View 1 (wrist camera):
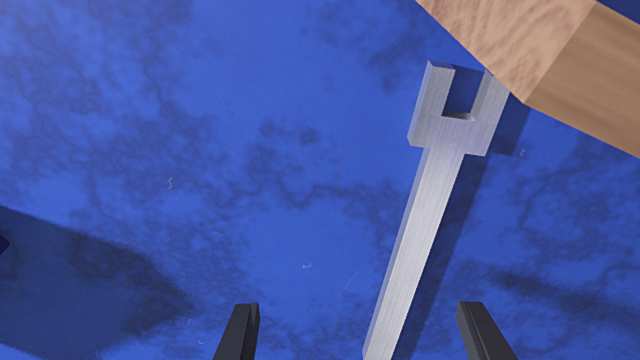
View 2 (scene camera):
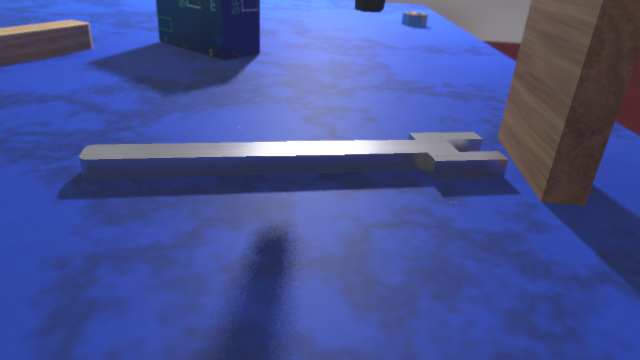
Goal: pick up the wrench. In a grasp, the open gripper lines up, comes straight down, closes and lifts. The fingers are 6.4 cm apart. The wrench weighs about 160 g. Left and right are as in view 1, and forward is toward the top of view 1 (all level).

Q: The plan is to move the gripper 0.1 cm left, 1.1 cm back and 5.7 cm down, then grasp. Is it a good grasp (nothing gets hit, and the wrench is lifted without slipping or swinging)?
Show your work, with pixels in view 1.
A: Open fingertips: [274, 230] and [417, 228]
Their height above the table: 0.5 cm
Way in: a finger hits the wrench at [419, 239].
Answer: No.
